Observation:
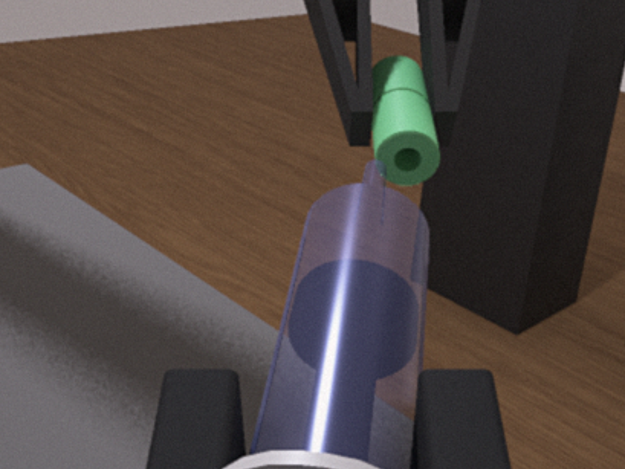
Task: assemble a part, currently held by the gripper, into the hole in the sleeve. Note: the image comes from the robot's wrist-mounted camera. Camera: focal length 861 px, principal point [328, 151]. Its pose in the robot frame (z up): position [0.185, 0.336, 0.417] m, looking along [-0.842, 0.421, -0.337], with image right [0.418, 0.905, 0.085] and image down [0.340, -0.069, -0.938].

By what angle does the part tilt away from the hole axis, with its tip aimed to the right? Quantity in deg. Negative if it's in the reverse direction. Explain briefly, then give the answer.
Tip at [376, 168]
50 mm back along its center line: [344, 385]
If it were straight, that would be at [394, 374]
The difference has a component of 51.3 px to the left
At about 7.67 px/mm, that's 51.3 / 7.67 = 6.7 mm
Its rear end leans asin(6.7 / 50) = 8° that way, so its tip points to the right
So: 8
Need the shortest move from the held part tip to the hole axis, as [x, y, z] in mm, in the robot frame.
[2.4, 5.6, -0.5]
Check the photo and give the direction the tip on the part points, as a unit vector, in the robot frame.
[-0.83, 0.50, 0.25]
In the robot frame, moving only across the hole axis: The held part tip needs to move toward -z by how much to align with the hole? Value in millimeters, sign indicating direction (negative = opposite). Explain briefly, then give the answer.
Move to the right ≈ 5.8 mm, along [0.43, 0.87, 0.22]
Move away from the viewer ≈ 1.9 mm, along [-0.08, 0.28, -0.96]
z: 5.8 × 0.22 + 1.9 × -0.96 = -0.5 mm
So: 0.5
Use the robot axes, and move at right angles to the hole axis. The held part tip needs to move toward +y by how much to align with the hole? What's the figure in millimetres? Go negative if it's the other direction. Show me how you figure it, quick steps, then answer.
Move to the right ≈ 5.8 mm, along [0.43, 0.87, 0.22]
Move away from the viewer ≈ 1.9 mm, along [-0.08, 0.28, -0.96]
y: 5.8 × 0.87 + 1.9 × 0.28 = 5.6 mm
So: 5.6
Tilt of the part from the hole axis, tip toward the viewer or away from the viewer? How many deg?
2° toward
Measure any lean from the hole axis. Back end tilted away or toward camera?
away
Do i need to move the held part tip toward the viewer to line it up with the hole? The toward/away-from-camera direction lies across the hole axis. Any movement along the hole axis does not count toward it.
No
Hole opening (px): [407, 159]
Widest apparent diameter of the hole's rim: 28 px
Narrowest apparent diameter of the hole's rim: 23 px
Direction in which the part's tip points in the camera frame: [0.13, -0.55, 0.82]
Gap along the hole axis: 4.7 mm
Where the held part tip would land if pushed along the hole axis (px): [375, 154]
